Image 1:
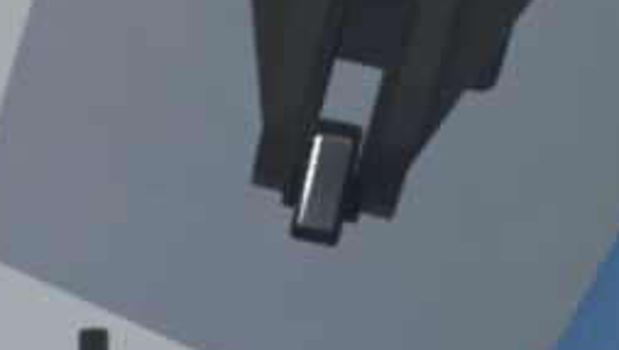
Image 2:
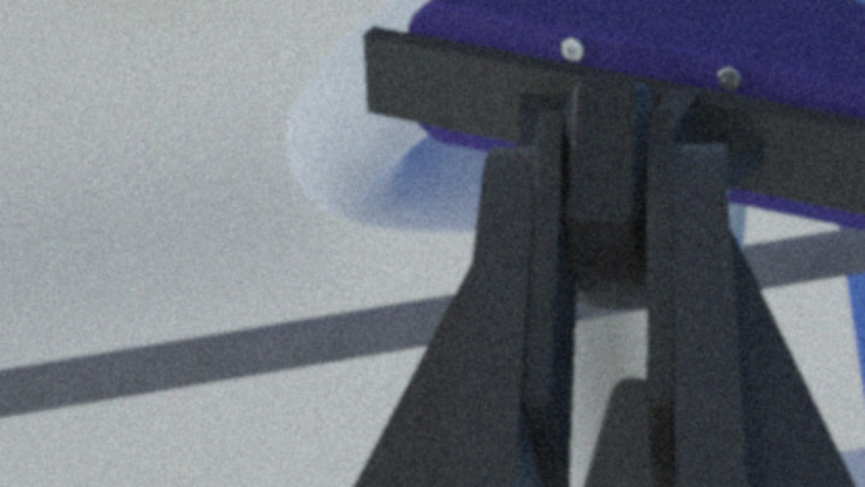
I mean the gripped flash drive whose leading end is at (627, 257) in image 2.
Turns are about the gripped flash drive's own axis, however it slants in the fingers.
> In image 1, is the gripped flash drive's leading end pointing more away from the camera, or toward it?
Toward

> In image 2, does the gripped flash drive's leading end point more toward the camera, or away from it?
Away
